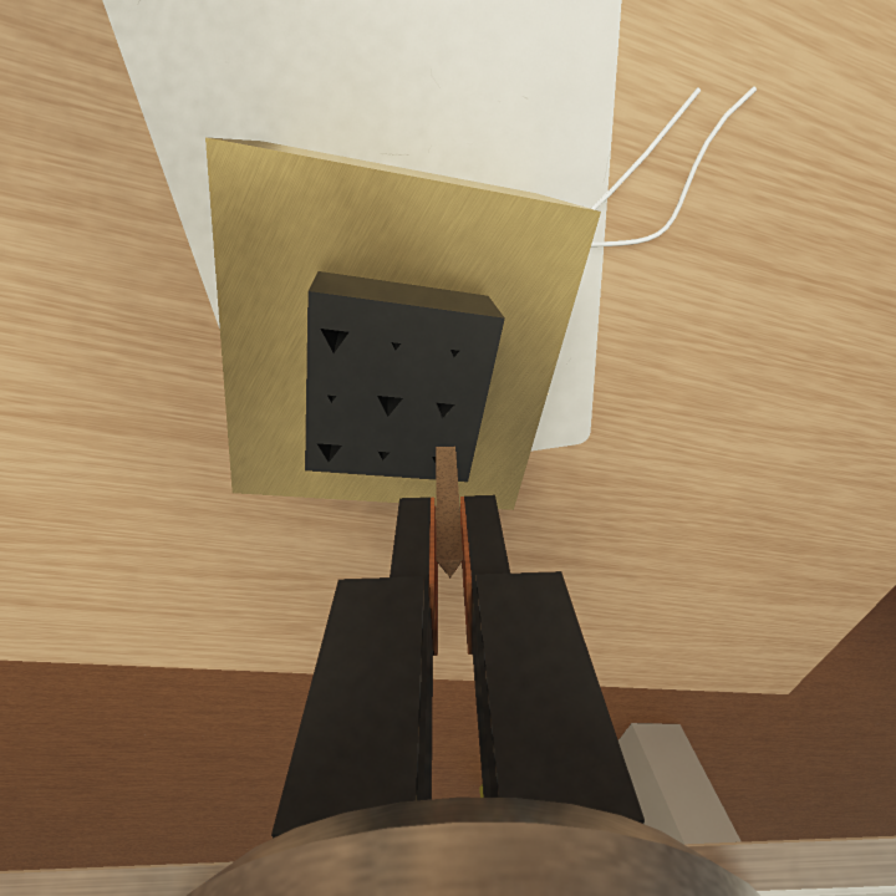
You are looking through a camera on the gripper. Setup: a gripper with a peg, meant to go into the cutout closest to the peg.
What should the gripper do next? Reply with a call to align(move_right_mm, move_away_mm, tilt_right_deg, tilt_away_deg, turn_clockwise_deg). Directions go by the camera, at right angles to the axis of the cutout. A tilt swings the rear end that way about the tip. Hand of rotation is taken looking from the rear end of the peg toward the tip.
align(3.6, 5.0, 5, 6, 11)
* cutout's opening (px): [444, 409]
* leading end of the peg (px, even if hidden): [445, 451]
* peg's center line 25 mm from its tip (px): [447, 483]
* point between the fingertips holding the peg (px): [448, 529]
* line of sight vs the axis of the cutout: 27°
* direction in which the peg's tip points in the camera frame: [-0.02, -0.46, 0.89]
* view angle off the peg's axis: 27°
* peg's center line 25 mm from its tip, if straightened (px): [454, 487]
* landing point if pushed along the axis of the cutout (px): [435, 401]
